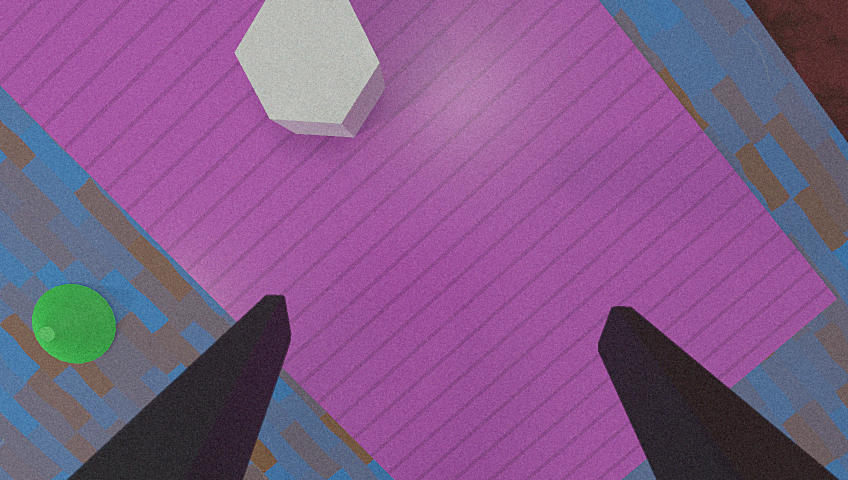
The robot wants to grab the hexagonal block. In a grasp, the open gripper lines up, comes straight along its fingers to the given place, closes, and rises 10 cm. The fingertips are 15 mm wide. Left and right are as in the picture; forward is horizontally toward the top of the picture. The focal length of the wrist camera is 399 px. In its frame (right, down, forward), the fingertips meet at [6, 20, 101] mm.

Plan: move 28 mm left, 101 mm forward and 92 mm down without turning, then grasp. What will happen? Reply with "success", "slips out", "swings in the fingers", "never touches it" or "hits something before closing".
hits something before closing

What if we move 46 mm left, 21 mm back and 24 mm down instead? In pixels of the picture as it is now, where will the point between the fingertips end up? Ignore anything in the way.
[294, 364]

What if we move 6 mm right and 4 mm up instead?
[474, 325]
